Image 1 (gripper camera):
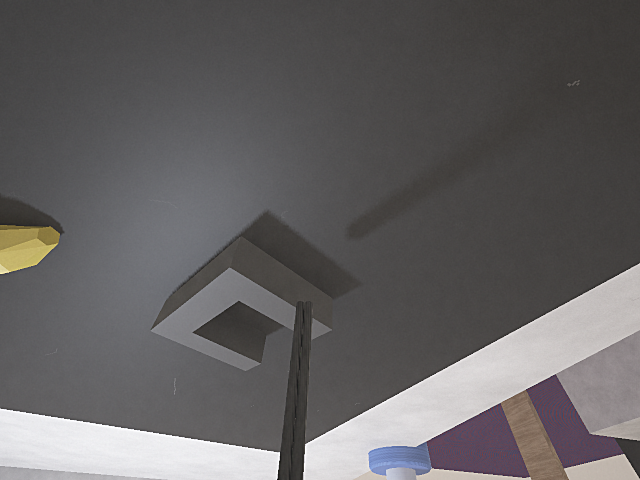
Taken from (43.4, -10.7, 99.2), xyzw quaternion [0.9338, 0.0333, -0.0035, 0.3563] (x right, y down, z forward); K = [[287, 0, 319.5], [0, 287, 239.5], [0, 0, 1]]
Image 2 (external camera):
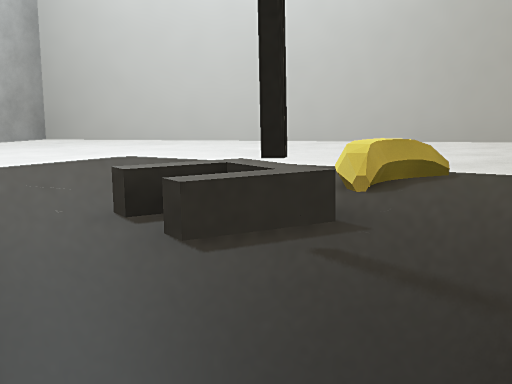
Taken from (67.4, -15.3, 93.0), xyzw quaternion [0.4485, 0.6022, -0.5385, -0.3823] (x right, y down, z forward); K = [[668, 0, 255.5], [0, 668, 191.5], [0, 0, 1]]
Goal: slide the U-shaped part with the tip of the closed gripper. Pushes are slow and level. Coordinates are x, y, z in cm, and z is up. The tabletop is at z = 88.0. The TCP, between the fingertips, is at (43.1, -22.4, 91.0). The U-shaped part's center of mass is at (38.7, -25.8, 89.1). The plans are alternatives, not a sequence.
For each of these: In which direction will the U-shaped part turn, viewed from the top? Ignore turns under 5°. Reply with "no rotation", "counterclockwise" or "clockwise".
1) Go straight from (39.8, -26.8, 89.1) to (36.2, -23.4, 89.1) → no rotation
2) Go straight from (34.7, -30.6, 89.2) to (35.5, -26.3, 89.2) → clockwise
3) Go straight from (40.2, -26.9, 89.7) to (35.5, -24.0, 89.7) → no rotation
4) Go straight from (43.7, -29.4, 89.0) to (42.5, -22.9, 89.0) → counterclockwise
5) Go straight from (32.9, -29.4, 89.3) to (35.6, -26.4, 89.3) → clockwise
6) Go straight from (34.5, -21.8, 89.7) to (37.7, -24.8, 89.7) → no rotation
